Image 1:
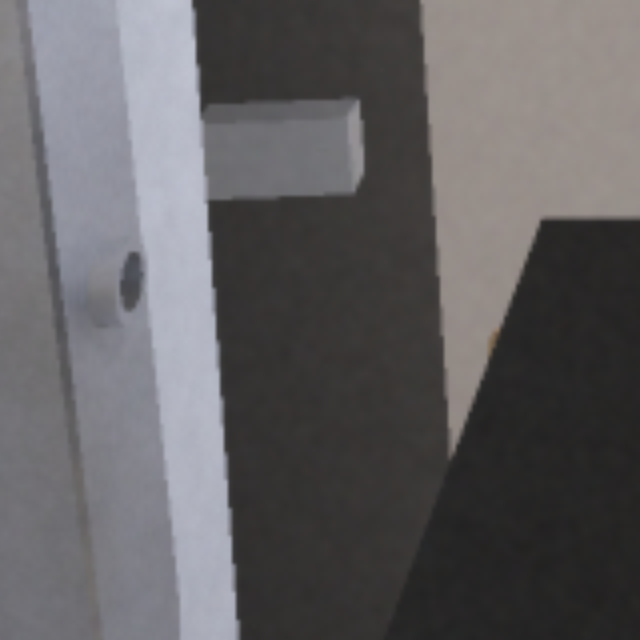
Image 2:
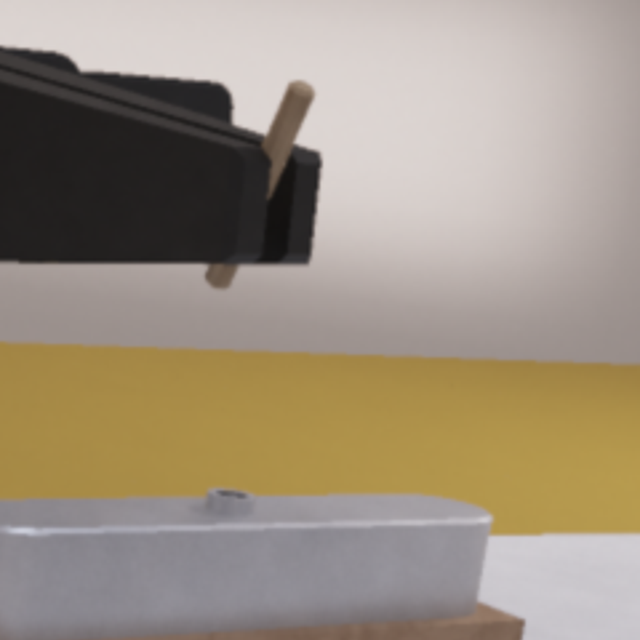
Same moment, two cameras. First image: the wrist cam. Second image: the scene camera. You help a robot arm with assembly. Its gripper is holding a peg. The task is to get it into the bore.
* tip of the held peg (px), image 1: (493,354)
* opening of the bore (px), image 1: (132,281)
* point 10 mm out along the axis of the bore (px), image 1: (238,276)
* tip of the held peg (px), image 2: (216,283)
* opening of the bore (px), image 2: (232,494)
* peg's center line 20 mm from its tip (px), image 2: (264,173)
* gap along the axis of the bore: 0.0336 m
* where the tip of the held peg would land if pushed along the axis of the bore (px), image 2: (186,497)
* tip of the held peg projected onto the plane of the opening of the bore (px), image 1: (150,370)

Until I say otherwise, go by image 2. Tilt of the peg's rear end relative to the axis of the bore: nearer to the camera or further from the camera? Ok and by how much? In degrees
25° nearer

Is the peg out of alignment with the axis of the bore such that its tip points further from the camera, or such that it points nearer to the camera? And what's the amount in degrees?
25° further

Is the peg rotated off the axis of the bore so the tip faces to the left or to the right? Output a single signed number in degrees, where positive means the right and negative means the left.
-15

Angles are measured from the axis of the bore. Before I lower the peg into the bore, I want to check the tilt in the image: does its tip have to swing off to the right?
Yes

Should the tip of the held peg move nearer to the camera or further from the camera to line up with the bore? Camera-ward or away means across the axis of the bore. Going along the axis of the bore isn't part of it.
further

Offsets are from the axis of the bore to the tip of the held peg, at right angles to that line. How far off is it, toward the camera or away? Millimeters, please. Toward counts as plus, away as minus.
+8.1 mm

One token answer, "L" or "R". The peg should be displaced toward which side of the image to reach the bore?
R

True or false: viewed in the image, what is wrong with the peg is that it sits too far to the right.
False
